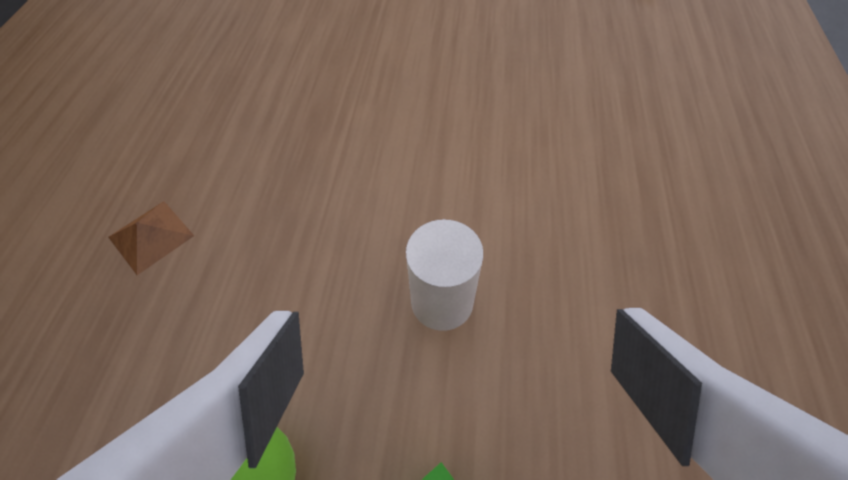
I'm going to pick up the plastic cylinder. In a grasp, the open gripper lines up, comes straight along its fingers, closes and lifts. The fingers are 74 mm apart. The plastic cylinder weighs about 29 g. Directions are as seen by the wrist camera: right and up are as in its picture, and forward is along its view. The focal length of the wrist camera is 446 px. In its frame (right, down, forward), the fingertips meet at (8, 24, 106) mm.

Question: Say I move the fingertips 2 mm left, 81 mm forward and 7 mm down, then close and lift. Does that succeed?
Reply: No

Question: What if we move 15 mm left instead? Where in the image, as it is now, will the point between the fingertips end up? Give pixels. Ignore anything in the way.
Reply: (394, 341)

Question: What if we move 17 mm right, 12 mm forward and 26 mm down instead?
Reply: (517, 431)

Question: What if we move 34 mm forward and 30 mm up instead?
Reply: (448, 221)

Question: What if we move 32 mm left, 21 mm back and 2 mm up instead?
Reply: (296, 356)

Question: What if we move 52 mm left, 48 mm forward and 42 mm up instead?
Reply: (296, 189)

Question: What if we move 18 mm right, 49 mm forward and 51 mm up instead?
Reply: (497, 163)

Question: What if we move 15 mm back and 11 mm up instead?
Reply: (462, 304)
